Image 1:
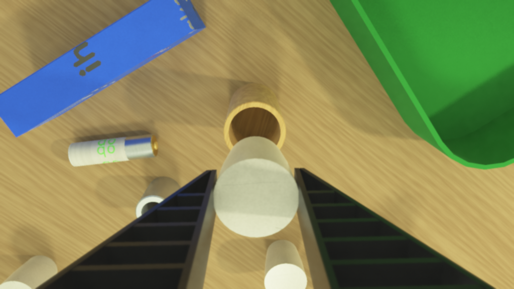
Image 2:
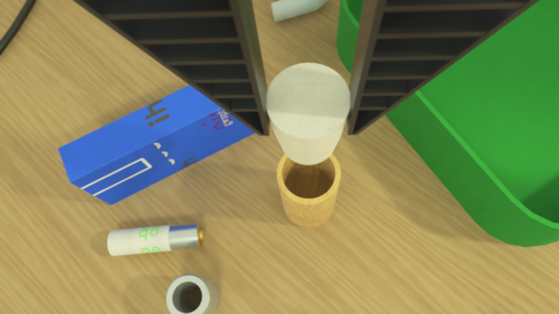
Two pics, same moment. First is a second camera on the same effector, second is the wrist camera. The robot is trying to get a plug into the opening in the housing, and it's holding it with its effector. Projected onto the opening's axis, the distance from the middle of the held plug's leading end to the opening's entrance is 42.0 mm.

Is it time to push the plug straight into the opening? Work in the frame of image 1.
Yes. It's lined up and straight, so guide it straight in.
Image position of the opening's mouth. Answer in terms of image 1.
(254, 132)
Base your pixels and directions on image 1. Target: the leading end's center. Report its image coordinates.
(255, 162)
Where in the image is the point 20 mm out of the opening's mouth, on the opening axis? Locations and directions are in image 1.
(254, 145)
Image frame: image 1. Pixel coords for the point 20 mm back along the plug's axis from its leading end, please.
(255, 184)
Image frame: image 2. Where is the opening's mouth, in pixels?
(308, 172)
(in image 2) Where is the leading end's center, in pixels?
(308, 138)
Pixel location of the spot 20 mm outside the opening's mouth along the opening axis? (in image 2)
(308, 158)
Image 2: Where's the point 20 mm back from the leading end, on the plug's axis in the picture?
(308, 115)
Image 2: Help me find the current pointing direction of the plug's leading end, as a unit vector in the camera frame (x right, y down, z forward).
[0.07, 0.34, 0.94]
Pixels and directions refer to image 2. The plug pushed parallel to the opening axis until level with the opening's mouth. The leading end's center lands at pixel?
(308, 172)
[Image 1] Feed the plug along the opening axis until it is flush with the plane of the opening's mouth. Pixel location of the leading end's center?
(254, 132)
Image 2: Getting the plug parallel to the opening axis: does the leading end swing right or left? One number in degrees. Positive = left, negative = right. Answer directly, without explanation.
0
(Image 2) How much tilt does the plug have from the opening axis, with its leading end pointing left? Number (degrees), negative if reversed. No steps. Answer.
0
